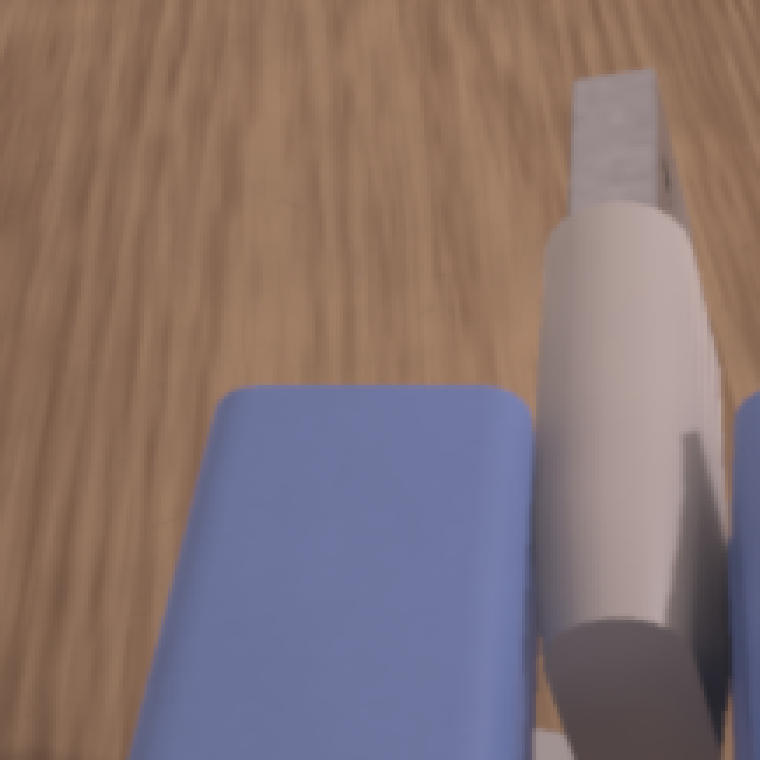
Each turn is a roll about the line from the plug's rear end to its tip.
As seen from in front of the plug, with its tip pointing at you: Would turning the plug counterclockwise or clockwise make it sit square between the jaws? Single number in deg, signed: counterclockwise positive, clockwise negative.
+11

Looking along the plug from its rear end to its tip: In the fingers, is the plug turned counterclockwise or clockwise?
Counterclockwise
